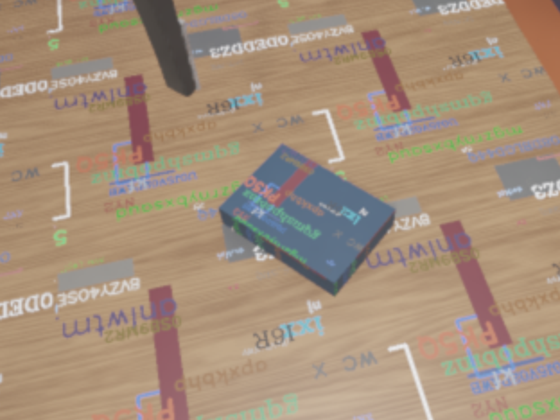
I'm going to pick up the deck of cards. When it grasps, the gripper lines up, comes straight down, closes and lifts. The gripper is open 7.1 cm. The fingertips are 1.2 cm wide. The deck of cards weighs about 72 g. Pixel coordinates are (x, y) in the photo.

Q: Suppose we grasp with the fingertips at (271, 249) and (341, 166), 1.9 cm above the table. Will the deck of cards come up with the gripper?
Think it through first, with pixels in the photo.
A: Way in: clear.
Between the pads: nothing. They close 0.2 cm short of it.
Answer: No
